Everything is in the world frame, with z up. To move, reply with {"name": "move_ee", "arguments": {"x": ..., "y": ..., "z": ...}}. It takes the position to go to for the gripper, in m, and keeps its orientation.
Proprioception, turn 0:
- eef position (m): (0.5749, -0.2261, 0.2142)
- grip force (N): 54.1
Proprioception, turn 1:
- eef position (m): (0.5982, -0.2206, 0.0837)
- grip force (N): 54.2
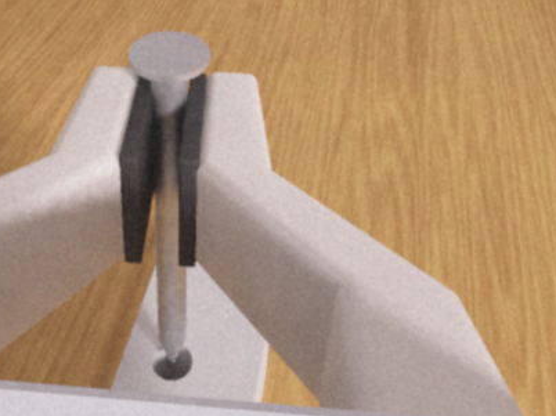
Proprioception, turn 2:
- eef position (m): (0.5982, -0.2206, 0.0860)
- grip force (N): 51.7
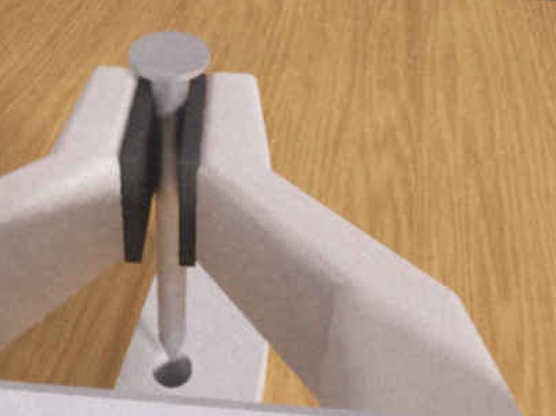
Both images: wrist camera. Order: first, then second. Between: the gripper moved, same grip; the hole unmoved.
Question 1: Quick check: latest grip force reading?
51.7 N

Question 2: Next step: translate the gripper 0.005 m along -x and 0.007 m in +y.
{"name": "move_ee", "arguments": {"x": 0.5932, "y": -0.2136, "z": 0.0860}}

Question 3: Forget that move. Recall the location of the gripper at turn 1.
(0.5982, -0.2206, 0.0837)
